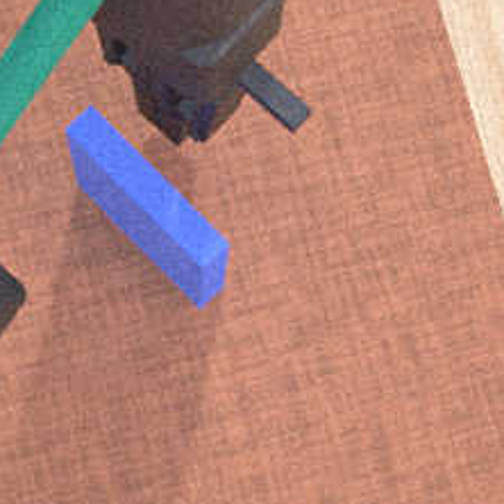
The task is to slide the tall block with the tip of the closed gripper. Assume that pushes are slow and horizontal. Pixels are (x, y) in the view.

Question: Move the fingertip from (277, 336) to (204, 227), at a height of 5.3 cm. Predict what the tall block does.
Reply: It slides, and turns counterclockwise by about 5° (seen from above).

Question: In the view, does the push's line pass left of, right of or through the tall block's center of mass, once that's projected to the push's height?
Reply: Right of it

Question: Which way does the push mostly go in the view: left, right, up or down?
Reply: up
